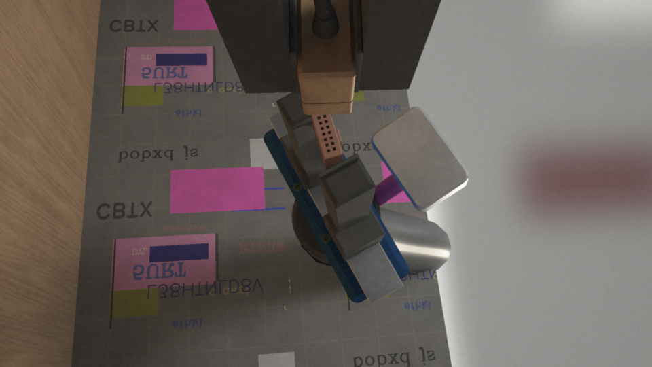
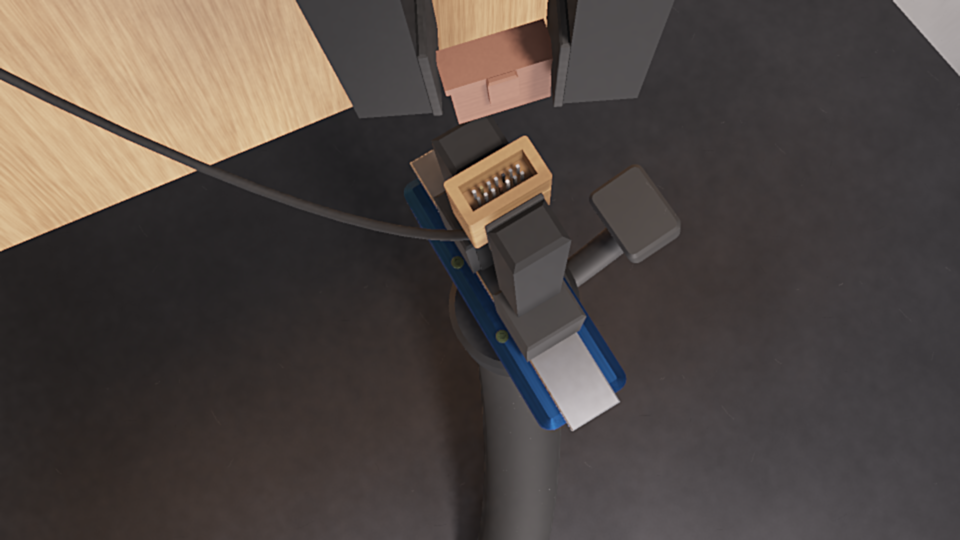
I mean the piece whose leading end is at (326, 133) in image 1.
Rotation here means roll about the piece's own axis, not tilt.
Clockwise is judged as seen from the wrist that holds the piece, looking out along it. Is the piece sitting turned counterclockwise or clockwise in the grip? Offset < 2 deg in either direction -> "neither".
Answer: Counterclockwise

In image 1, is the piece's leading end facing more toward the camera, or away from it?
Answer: Toward

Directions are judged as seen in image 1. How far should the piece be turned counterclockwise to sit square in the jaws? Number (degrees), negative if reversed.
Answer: 13
